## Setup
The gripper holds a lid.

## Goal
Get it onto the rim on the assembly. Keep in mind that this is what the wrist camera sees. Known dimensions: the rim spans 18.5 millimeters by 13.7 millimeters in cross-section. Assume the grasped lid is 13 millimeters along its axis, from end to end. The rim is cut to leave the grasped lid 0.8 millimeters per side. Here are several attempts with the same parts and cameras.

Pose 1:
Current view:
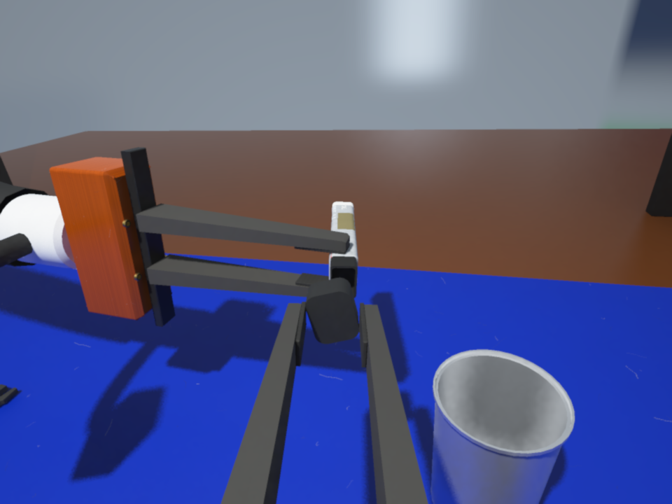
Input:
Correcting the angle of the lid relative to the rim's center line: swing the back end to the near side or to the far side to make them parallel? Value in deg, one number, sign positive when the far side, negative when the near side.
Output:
0.0
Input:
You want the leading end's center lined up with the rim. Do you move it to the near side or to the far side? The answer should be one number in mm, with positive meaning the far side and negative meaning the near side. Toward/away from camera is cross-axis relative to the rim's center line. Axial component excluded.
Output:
-0.5
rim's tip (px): (343, 282)
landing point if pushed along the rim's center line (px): (333, 283)

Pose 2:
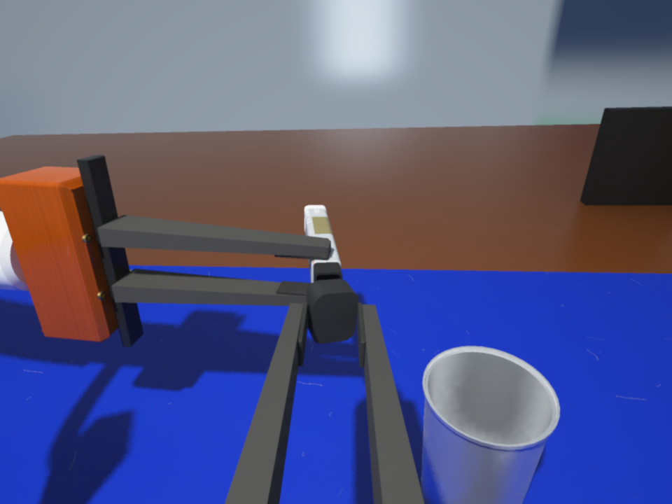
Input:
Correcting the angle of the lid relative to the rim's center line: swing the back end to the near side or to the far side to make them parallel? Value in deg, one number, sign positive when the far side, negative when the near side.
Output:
-2.0
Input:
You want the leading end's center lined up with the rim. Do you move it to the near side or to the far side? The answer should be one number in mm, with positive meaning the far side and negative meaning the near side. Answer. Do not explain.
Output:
+0.8
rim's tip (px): (328, 289)
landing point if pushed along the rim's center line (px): (324, 288)

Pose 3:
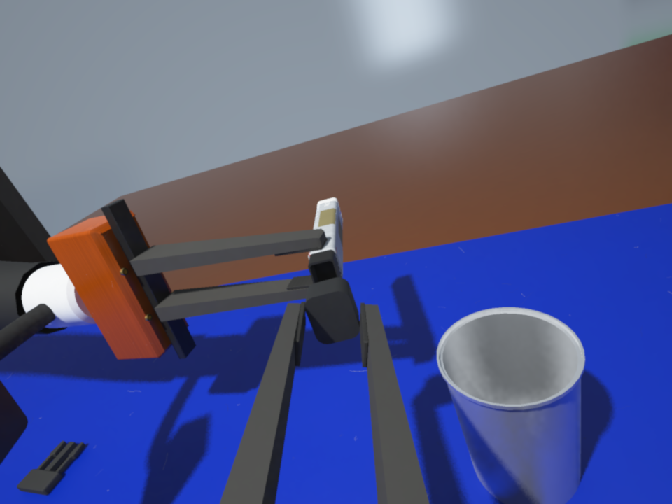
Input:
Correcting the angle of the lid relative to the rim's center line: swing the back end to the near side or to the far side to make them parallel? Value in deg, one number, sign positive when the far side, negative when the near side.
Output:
0.0
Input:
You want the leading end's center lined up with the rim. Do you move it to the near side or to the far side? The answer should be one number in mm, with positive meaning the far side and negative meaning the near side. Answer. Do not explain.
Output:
-1.6
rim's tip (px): (325, 277)
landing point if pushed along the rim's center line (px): (333, 280)

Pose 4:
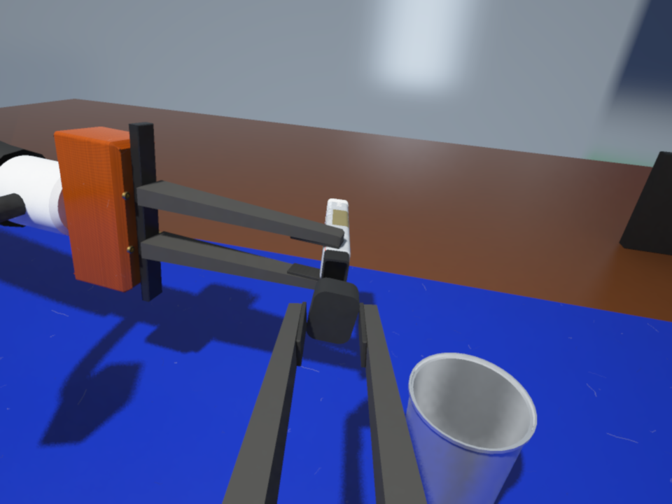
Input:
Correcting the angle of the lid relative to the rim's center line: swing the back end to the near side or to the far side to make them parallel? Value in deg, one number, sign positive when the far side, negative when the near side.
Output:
0.0
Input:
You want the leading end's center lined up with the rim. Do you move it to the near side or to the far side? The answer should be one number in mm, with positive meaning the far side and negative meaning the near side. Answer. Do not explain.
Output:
0.0
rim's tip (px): (334, 275)
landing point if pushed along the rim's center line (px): (334, 275)

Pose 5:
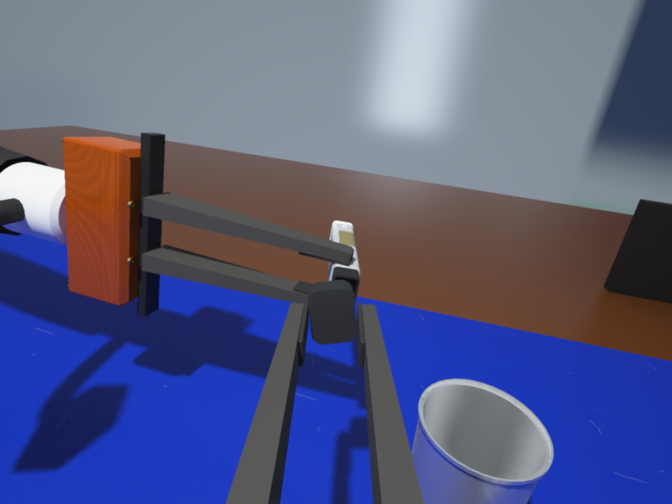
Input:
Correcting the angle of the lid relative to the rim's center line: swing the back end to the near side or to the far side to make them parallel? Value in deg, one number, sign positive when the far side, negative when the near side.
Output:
+4.8
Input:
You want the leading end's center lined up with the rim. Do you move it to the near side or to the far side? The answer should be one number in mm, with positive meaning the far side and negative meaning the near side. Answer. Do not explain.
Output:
+2.3
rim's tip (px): (344, 292)
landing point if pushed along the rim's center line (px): (332, 288)
